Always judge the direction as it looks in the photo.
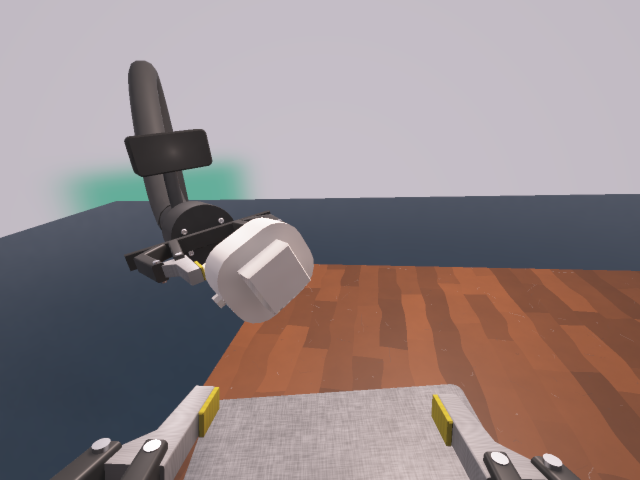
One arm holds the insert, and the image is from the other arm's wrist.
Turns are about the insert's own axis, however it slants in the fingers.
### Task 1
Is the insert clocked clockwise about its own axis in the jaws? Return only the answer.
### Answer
no
